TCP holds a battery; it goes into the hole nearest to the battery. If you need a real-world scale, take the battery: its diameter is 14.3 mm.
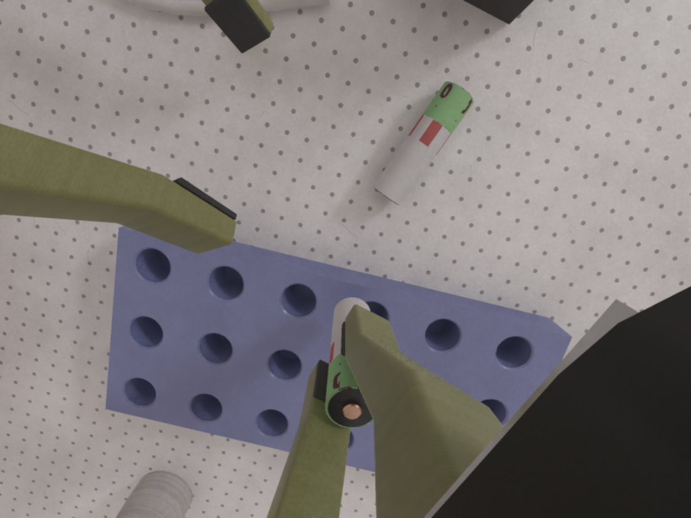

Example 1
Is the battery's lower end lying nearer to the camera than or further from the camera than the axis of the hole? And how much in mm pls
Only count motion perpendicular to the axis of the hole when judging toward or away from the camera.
Nearer, 8 mm
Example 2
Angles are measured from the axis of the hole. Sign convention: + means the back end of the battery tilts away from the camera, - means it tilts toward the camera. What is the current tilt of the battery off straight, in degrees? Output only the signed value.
+6.9
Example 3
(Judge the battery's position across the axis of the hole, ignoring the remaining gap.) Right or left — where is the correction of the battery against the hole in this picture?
Right
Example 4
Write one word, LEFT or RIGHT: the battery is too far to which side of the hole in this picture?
LEFT
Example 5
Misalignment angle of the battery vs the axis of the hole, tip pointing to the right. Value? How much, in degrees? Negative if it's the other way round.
-2.1
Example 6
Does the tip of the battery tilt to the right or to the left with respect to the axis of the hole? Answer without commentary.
Left
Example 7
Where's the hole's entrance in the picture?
(370, 318)
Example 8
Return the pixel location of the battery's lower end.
(352, 313)
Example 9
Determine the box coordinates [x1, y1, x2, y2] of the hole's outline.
[353, 302, 388, 334]
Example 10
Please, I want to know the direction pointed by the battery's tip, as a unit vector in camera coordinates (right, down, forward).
[0.01, -0.36, 0.93]
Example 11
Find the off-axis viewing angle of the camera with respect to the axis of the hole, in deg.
23.9°
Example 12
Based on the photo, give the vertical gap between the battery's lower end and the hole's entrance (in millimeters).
13 mm
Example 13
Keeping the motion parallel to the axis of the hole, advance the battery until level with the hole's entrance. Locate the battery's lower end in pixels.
(353, 301)
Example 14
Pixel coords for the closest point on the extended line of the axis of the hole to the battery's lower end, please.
(371, 332)
